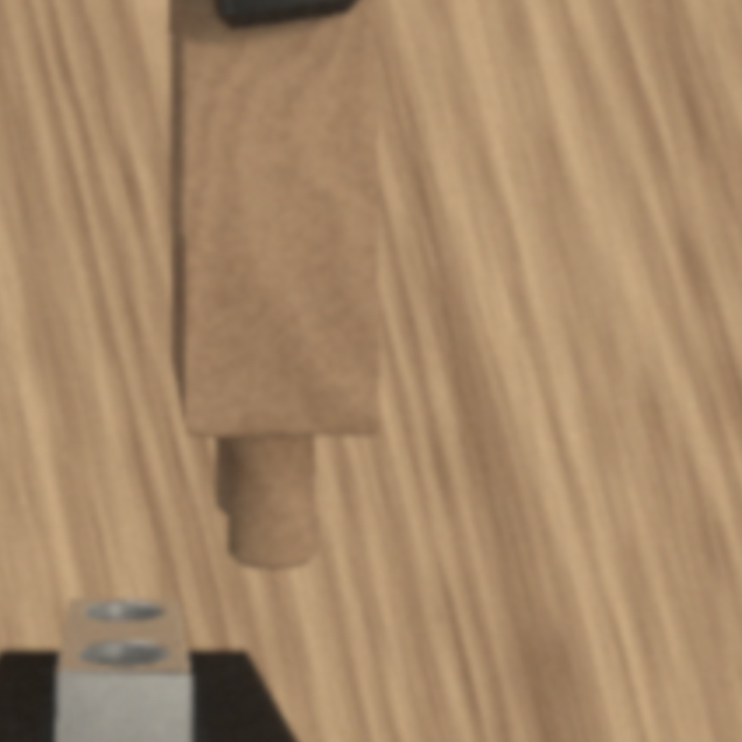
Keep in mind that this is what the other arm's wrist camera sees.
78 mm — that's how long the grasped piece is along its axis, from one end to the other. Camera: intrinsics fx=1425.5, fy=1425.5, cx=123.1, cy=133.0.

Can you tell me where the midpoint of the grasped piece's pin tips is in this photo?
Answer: (263, 533)

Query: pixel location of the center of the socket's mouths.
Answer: (123, 630)

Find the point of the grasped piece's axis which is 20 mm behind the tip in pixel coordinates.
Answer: (261, 333)

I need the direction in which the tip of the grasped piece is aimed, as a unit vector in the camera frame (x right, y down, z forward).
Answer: [0.01, 1.00, 0.01]

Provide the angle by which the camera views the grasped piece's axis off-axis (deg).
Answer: 74

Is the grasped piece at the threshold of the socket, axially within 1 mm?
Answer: no

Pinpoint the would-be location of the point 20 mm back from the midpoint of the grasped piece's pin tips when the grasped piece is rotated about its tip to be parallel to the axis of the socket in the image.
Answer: (261, 331)

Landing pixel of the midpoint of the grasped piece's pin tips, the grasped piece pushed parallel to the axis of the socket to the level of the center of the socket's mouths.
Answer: (264, 640)

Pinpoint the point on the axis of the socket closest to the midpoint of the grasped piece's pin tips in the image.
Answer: (123, 526)

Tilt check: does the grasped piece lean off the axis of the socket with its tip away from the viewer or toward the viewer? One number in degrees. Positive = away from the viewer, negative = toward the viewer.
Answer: 5

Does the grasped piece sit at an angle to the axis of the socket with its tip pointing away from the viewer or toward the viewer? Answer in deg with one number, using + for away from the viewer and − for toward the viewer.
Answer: 5

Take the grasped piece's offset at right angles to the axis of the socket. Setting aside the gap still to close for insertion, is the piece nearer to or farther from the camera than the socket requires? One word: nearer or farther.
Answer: nearer

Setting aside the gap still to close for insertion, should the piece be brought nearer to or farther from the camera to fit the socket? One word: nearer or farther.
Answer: farther

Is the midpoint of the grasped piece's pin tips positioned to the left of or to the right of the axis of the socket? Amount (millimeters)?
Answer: 14.1 mm right
